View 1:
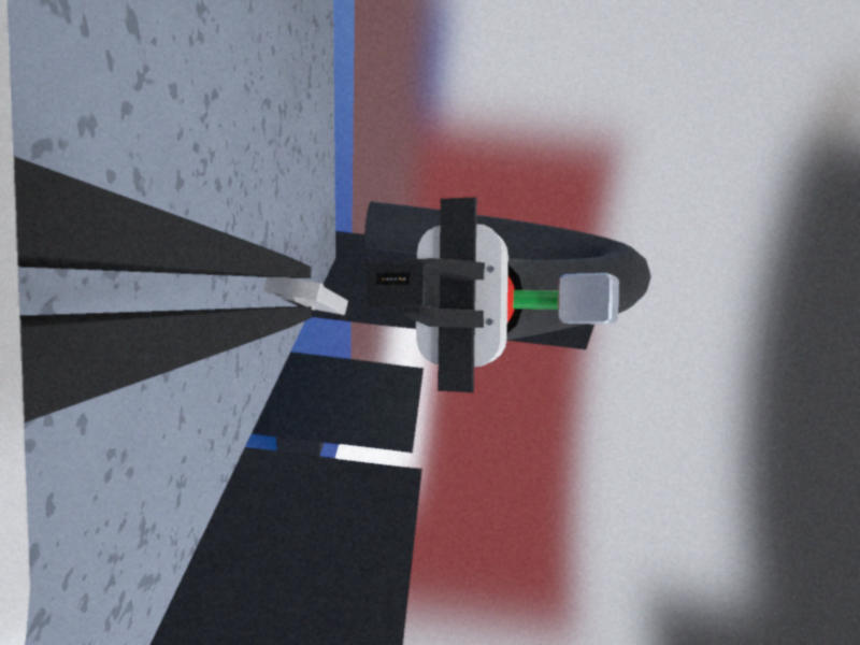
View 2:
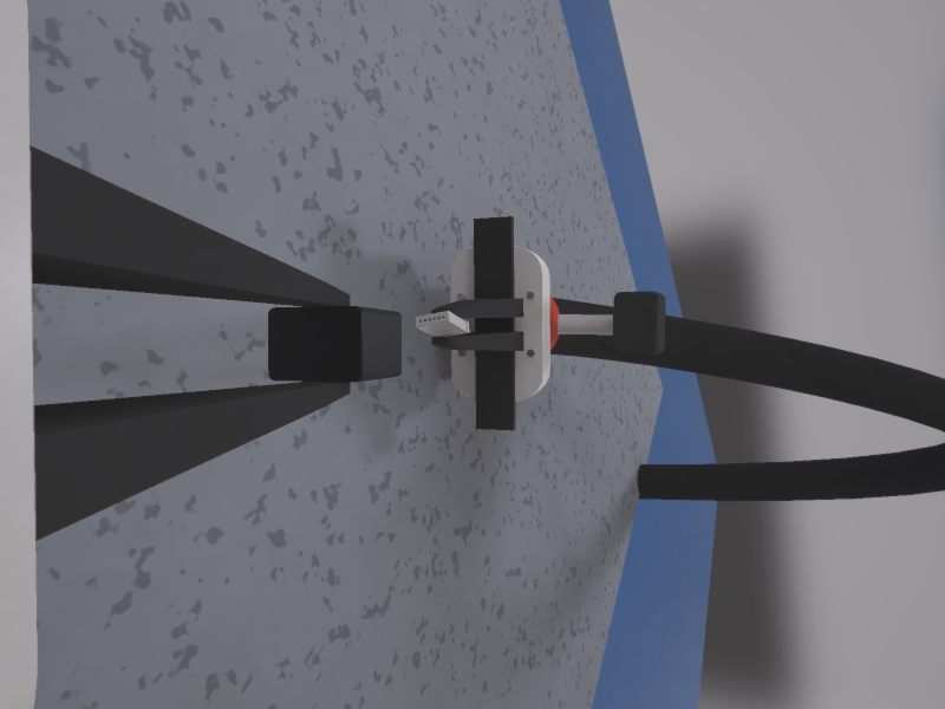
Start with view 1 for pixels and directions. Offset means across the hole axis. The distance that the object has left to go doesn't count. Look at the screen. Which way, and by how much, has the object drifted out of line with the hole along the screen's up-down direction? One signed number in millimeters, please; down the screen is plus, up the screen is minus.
+12.6 mm

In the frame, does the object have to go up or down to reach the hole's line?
It has to go up in the frame.

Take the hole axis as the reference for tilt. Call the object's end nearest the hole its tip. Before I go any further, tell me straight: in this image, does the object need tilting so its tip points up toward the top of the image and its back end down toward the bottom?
Yes

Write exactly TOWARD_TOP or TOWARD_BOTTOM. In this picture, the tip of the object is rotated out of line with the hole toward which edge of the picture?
TOWARD_BOTTOM

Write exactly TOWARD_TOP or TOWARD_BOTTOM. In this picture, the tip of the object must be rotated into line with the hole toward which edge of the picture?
TOWARD_TOP

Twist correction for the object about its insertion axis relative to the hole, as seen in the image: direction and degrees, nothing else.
counterclockwise 9°

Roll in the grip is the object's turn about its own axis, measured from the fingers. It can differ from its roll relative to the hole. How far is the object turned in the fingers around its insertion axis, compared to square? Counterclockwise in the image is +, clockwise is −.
-9°

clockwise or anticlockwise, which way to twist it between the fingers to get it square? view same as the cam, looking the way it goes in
anticlockwise
